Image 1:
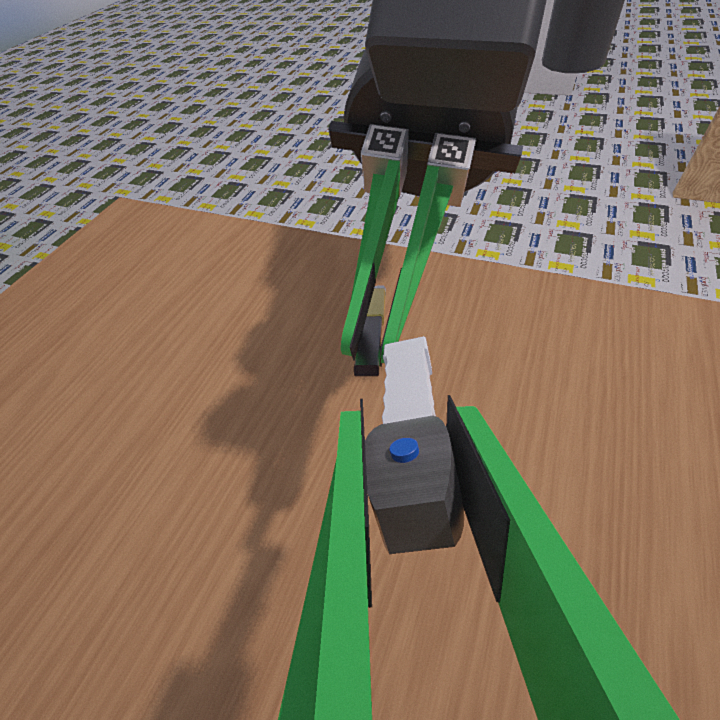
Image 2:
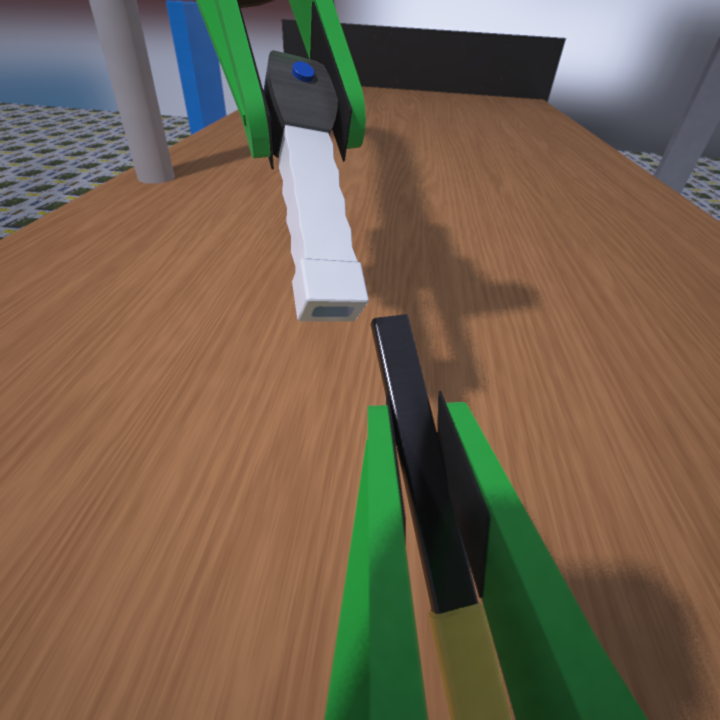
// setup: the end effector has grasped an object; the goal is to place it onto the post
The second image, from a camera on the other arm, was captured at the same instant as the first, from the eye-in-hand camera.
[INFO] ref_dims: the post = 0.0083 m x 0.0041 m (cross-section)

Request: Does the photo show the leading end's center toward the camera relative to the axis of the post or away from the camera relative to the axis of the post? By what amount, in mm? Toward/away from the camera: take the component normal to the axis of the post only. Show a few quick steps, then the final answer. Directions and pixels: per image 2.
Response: Image 2: leading end at (332, 311), post at (389, 319)
Image 1: leading end at (407, 352), post at (366, 370)
Let g be the gap along the axis, d the offset away from image 2's camera, and s the offset to the right in image 2
s ≈ -11.3 mm
In image 2 it looks 4.2 mm out along the axis: 0.93 g - 0.37 d - 0.02 s = 4.2
In image 1 it looks -7.3 mm out along the axis: 0.4 g + 0.91 d - 0.07 s = -7.3
Solving: g = 0.6 mm, d = -9.2 mm
Answer: 9.2 mm toward
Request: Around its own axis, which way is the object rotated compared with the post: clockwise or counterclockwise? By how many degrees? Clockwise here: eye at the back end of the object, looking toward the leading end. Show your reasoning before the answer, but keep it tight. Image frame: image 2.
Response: Across its leading end, its midline runs from (301, 311) to (362, 312)
Matched to the post, that would run from (300, 314) to (364, 308)
So it's rolled about 12° counterclockwise
Answer: 12° counterclockwise
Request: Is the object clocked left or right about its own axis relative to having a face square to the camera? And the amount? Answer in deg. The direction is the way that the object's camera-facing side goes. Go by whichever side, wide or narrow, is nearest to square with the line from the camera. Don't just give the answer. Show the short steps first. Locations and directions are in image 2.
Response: Across its leading end, its midline runs from (301, 311) to (362, 312)
Square to the camera, that would run from (301, 317) to (364, 306)
So it's rolled about 22° right
Answer: 22° right
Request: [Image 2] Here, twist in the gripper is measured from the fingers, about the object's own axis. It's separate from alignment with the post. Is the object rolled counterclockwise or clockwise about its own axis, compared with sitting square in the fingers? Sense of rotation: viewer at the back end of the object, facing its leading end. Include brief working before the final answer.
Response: Across its leading end, its midline runs from (301, 311) to (362, 312)
Square in the fingers, that would run from (300, 314) to (364, 308)
So it's rolled about 13° counterclockwise
Answer: counterclockwise
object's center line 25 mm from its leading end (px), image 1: (409, 391)
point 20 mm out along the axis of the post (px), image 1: (362, 399)
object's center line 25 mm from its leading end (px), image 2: (315, 213)
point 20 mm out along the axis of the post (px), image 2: (371, 243)
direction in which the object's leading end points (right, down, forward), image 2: [0.18, 0.92, -0.35]
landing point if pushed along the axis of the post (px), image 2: (333, 314)
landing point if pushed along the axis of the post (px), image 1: (407, 352)
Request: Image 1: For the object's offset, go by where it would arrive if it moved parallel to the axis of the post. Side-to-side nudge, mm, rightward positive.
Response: -12.9 mm
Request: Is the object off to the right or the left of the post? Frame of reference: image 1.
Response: It's off to the right.
